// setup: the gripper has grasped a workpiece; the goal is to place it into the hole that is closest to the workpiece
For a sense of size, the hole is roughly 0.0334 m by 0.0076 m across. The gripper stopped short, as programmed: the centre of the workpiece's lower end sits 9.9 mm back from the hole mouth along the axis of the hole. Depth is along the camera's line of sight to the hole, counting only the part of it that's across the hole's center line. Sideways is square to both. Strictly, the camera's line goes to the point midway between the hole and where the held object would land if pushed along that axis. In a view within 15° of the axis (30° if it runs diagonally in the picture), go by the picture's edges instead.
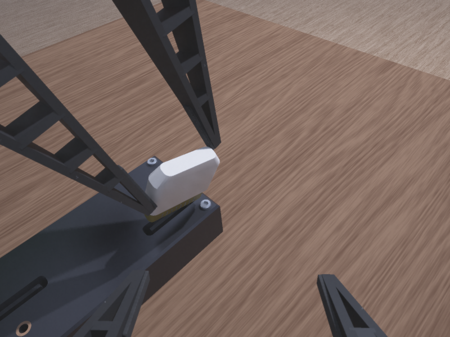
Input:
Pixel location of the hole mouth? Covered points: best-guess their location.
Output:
[169, 213]

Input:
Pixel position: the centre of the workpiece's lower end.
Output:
[173, 204]

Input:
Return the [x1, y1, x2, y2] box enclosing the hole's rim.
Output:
[142, 193, 195, 235]

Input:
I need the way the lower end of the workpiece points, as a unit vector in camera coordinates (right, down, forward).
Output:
[-0.31, 0.62, 0.72]

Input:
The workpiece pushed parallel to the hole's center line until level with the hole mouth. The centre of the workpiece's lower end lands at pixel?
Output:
[177, 215]

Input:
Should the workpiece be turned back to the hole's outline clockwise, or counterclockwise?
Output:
counterclockwise

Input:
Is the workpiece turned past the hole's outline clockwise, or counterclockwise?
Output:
clockwise

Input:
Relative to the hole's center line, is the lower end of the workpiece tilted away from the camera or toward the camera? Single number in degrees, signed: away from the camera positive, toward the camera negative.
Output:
+10

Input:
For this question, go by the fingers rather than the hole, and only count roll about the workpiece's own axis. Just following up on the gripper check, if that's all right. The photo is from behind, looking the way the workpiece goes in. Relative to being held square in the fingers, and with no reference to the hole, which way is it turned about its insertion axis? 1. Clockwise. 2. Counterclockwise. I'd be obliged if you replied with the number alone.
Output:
1

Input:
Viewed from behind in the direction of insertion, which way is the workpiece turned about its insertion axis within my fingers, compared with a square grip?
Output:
Clockwise

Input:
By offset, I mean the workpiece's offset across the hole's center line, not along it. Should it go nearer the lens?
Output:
No

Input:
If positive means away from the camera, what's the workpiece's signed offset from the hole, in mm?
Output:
-3 mm

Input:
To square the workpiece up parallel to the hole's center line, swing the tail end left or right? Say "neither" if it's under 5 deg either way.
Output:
Left

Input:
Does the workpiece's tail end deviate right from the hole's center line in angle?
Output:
Yes

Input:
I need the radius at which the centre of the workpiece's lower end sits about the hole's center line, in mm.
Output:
4 mm
